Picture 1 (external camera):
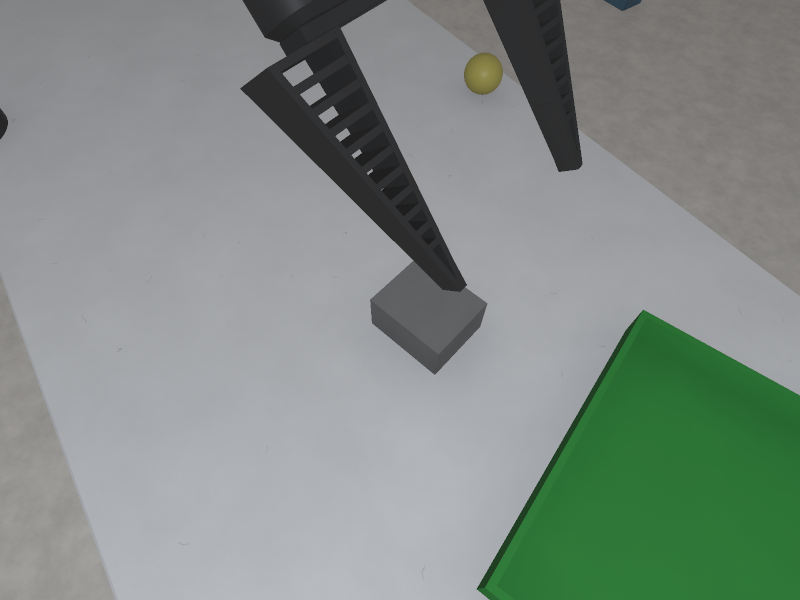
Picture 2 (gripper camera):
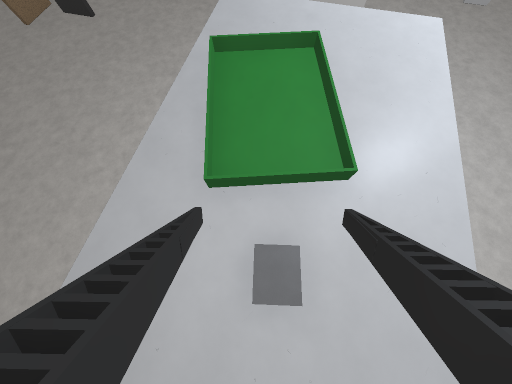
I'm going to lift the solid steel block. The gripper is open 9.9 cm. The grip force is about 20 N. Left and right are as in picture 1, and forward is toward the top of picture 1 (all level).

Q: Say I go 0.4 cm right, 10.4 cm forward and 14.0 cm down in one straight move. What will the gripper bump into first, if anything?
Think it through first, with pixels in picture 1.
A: Path of the gripper's tip: (517, 223) to (471, 236)
Height above the table: 14.0 cm to 0.0 cm
After 12.7 cm, a finger hits the solid steel block at (431, 276).
Answer: The solid steel block
